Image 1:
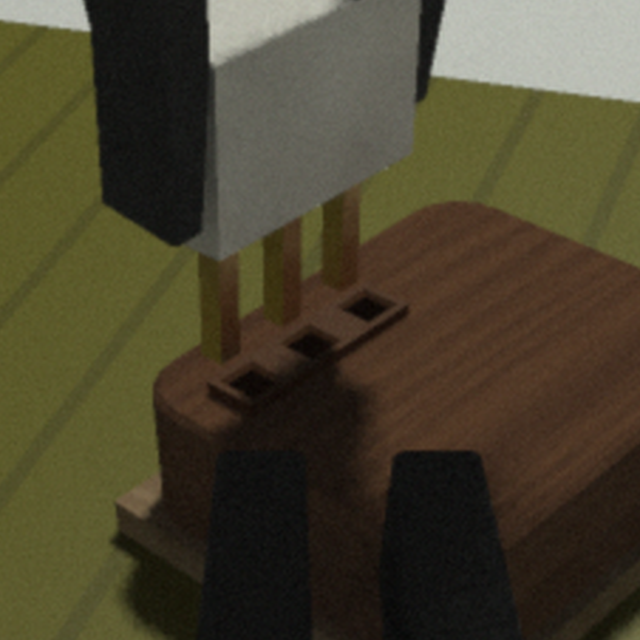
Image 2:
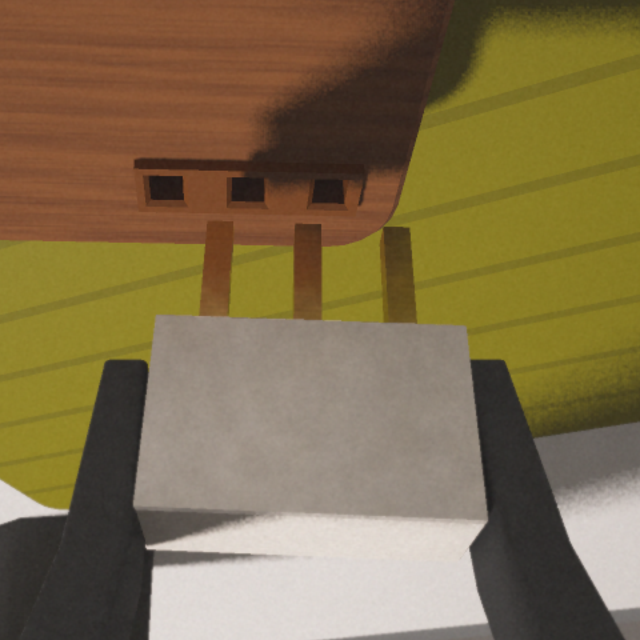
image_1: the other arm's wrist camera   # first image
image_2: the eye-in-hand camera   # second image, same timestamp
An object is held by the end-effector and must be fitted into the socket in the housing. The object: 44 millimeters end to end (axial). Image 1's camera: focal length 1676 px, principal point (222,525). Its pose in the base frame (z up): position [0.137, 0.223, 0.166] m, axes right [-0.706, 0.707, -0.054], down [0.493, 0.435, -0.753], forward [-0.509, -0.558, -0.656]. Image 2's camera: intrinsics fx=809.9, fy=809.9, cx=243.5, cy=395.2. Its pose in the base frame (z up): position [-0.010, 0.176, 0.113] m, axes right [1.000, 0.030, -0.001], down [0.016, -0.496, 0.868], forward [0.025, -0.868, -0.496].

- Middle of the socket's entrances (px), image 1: (310,341)
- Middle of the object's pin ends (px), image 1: (282,317)
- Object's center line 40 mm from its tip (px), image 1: (282,33)
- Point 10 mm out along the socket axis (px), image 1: (309,281)
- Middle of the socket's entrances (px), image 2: (248,193)
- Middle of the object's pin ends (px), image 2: (307,232)
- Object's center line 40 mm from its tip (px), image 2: (305,502)
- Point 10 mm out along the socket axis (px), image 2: (248,246)
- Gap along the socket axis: 9 mm
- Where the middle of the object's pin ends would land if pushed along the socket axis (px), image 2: (304,182)
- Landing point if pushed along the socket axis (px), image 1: (284,373)

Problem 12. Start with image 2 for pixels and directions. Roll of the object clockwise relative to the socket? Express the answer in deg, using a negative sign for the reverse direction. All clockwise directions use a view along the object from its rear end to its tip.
-2

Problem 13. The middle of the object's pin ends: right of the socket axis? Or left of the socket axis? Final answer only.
Right

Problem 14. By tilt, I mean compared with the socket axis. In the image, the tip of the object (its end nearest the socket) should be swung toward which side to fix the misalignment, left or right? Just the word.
left

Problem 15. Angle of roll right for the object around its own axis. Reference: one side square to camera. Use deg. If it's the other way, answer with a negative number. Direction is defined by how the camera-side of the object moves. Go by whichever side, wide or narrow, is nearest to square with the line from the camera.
+4

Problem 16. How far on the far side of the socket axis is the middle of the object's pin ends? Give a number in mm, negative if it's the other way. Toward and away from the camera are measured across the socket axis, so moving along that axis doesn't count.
-2

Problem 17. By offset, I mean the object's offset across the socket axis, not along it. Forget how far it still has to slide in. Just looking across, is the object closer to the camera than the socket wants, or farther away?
closer

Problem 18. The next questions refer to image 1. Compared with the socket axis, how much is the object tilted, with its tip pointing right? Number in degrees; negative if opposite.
-2

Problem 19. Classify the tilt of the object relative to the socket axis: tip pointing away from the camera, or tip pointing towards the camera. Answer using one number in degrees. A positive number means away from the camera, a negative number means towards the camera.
-2

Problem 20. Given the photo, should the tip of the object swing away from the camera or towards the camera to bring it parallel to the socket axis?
Away
